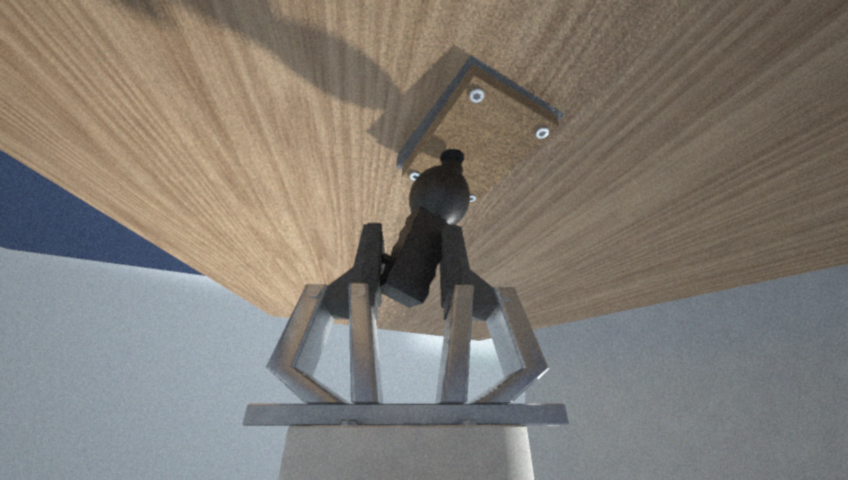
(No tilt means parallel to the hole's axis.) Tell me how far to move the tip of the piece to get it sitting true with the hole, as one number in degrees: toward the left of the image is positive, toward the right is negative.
18°
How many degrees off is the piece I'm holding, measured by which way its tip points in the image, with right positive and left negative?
18°
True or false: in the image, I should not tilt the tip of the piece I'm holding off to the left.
False
